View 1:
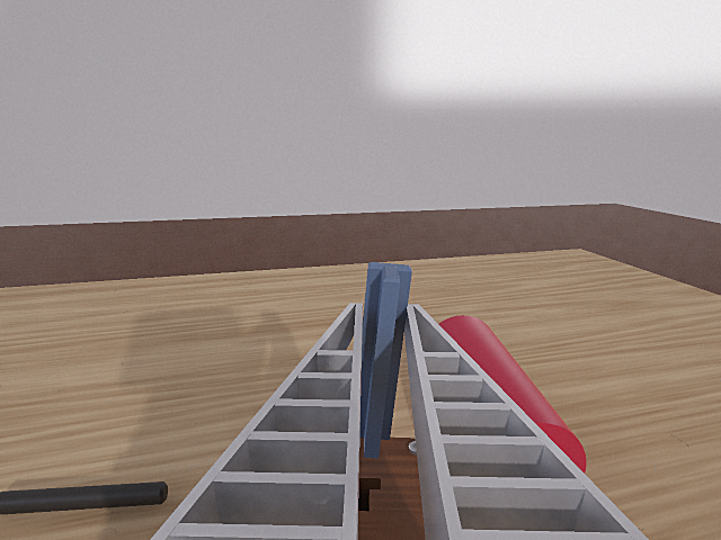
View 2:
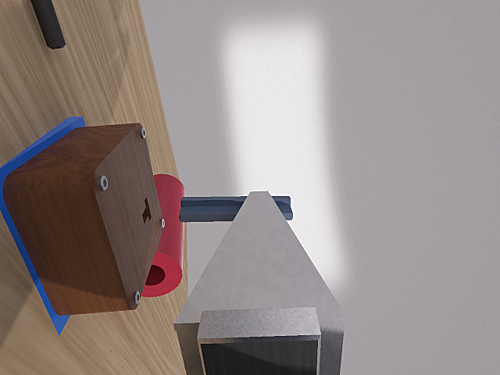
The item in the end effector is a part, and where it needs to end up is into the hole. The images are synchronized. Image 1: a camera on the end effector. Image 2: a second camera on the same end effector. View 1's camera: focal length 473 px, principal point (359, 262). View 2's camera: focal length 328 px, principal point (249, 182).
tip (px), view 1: (370, 445)
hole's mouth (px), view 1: (361, 493)
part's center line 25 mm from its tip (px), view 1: (379, 371)
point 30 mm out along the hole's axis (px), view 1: (362, 409)
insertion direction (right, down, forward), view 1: [-0.01, 0.93, 0.36]
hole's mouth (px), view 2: (146, 213)
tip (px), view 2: (180, 212)
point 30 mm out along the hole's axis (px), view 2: (209, 208)
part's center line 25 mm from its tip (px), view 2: (232, 211)
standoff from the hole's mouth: 15.5 mm
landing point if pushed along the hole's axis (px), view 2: (148, 214)
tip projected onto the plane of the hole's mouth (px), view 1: (369, 486)
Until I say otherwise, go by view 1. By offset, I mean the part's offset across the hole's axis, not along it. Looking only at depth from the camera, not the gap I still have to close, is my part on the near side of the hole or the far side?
It's on the far side.
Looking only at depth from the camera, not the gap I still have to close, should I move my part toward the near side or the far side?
Toward the near side.
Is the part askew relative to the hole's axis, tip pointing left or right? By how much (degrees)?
4.2° left
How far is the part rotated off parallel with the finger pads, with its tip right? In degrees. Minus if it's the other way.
-4.2
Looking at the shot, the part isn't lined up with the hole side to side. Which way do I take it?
Left
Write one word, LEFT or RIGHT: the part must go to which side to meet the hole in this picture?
LEFT
